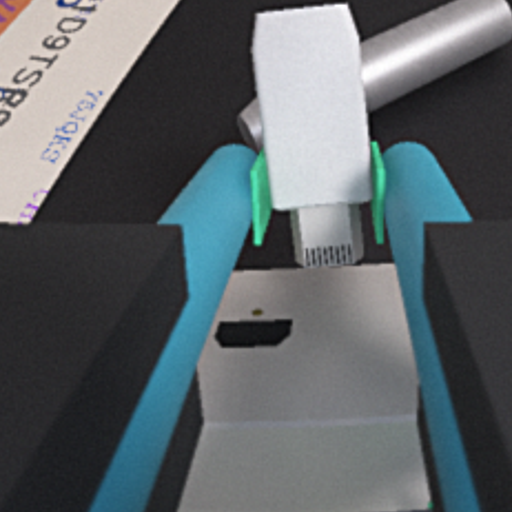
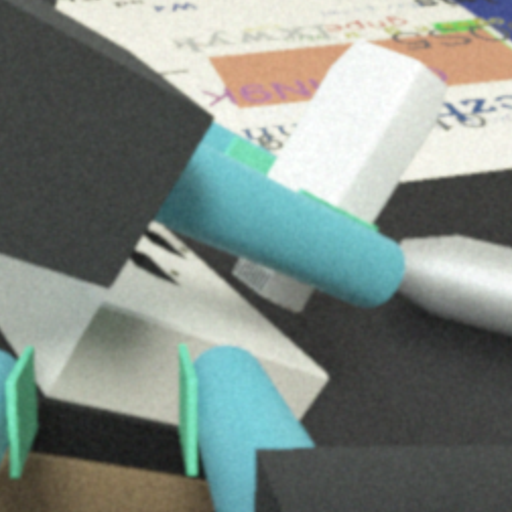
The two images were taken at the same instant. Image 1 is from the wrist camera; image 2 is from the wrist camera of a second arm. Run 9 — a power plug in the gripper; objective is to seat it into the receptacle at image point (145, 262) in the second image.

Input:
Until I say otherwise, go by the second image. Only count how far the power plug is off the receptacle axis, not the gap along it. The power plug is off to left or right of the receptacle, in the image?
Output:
Right
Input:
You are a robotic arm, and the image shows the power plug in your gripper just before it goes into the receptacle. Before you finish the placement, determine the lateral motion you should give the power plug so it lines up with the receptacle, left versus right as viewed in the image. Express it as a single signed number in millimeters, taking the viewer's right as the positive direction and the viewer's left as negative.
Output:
-21.6 mm
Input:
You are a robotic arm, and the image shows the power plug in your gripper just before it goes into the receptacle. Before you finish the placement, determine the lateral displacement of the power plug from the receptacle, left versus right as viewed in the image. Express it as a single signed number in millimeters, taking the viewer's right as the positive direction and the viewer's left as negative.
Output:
+21.6 mm
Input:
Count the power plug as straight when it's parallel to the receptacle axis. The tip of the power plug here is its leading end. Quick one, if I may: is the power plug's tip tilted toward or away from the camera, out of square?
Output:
Toward
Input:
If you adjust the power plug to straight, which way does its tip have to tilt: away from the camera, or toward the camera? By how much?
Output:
Away from the camera, 2 degrees
